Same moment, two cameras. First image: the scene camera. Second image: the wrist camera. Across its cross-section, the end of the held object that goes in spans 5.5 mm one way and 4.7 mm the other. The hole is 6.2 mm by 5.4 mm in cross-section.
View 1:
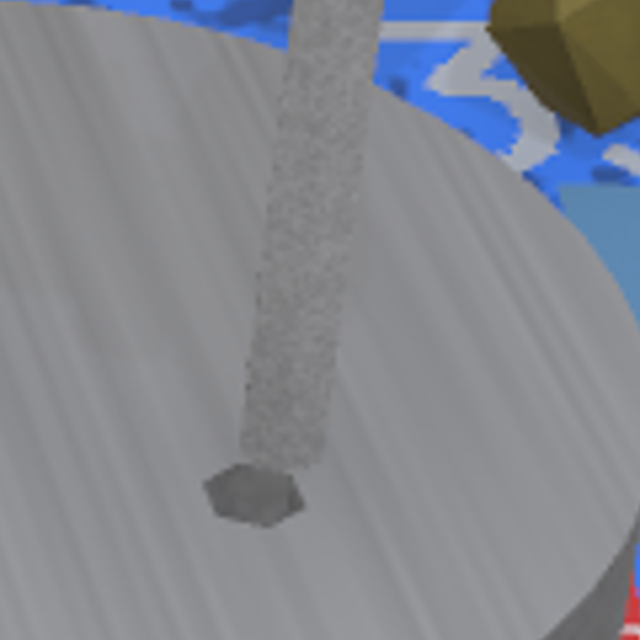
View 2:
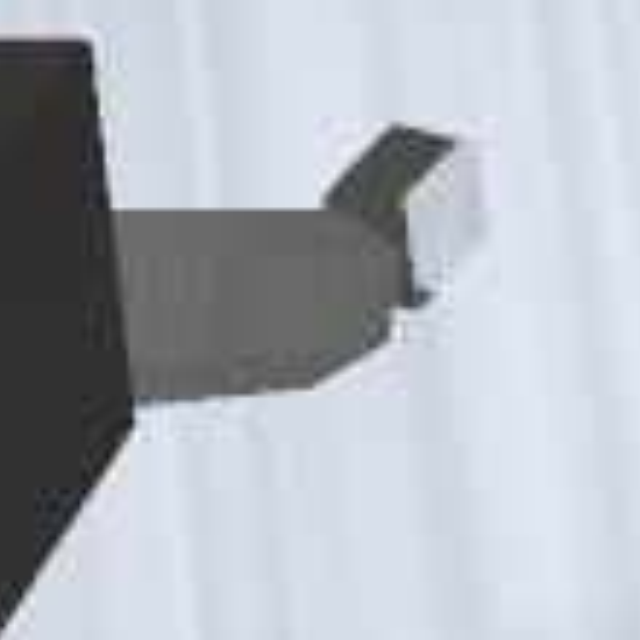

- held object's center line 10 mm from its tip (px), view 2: (182, 305)
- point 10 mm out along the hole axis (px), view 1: (269, 360)
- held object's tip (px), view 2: (330, 297)
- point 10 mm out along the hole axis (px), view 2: (269, 217)
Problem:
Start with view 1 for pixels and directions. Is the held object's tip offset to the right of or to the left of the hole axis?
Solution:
right
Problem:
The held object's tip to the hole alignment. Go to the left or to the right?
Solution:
left
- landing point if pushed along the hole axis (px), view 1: (278, 471)
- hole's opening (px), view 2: (405, 216)
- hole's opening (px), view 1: (254, 495)
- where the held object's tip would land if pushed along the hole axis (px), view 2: (354, 295)
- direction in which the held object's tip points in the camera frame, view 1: [0.04, 0.81, 0.58]
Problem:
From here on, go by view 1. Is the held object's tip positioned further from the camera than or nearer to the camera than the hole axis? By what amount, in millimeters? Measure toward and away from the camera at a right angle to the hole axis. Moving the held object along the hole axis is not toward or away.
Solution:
2.5 mm further
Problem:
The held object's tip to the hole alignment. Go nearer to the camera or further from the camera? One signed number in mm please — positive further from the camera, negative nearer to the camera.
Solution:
-2.5
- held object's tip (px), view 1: (280, 447)
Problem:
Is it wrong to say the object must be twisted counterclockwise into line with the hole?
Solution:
No
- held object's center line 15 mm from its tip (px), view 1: (307, 241)
